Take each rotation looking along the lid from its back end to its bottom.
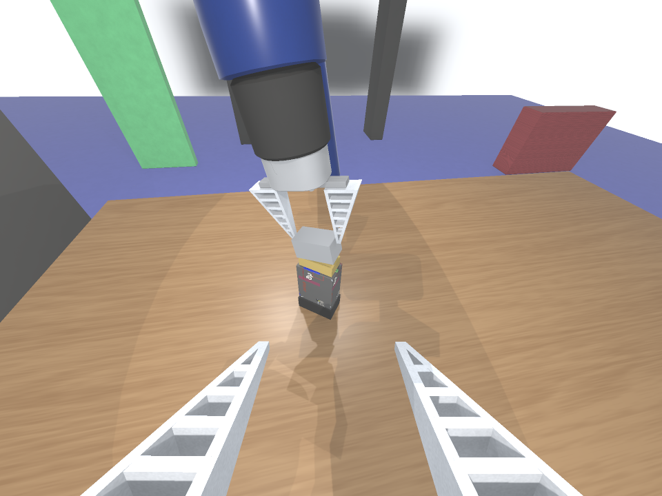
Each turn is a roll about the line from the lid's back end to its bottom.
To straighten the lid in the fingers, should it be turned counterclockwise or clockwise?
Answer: counterclockwise
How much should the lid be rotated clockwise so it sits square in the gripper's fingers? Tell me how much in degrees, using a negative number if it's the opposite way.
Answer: -7
